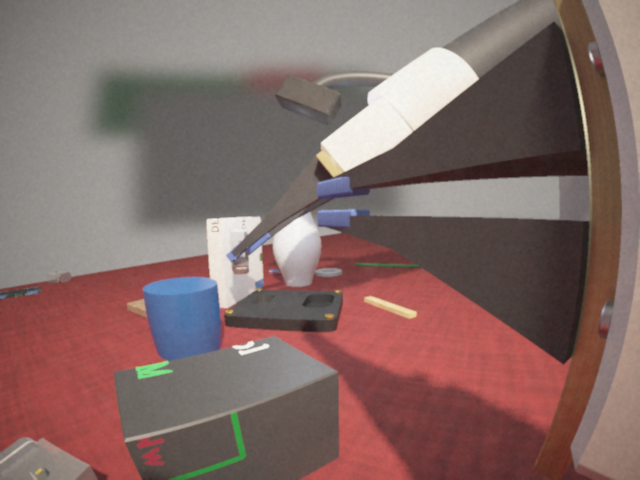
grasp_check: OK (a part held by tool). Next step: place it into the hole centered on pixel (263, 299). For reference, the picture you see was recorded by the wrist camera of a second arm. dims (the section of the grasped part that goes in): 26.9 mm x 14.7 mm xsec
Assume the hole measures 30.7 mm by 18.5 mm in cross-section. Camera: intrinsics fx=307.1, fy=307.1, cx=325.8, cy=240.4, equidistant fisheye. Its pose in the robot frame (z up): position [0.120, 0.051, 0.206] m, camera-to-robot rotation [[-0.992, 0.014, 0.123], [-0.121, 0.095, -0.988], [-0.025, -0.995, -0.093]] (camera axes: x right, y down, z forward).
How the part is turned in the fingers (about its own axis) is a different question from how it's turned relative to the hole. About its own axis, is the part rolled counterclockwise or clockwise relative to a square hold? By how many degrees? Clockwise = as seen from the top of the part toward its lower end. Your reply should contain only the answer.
Counterclockwise, 28°
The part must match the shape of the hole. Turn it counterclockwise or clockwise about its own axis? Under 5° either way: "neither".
Clockwise
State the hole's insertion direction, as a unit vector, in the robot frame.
[0.00, 0.00, -1.00]
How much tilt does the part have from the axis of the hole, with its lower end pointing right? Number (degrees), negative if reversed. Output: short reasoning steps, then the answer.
Lower end at (240, 271)
30 mm back along its center line: (238, 237)
If it were straight, that would be at (238, 237)
The difference has a component of 0.2 px right
At about 1.13 px/mm, that's 0.2 / 1.13 = 0.2 mm
Its top leans asin(0.2 / 30) = 0° that way
Answer: 0
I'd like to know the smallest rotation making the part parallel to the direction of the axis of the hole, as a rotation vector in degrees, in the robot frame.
[2, 1, 0]
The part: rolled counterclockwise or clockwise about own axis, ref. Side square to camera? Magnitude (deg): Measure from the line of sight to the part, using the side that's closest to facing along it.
Counterclockwise, 5°
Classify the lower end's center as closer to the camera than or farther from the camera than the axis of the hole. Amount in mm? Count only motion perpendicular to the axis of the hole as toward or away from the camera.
Hard to tell from this view: somewhere between 14.0 mm closer and 1.0 mm farther. I'd look again from closer, or from another side.
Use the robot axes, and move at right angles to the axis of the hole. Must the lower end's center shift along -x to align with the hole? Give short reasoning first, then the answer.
Move right ≈ 19.1 mm, along [-0.93, -0.37, 0.00]
Move farther from the camera ≈ 7.2 mm, along [0.37, -0.93, 0.00]
x: 19.1 × -0.93 + 7.2 × 0.37 = -15.1 mm
Answer: Yes
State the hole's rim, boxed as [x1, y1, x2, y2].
[250, 294, 275, 303]
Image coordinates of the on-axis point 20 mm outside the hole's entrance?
(261, 278)
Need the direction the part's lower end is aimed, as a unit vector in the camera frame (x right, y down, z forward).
[0.01, 0.99, 0.12]
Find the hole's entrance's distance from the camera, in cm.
29.0 cm
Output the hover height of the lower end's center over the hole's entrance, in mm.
28.9 mm
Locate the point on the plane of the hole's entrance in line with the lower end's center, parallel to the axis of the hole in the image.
(242, 302)
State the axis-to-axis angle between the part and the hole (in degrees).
2°
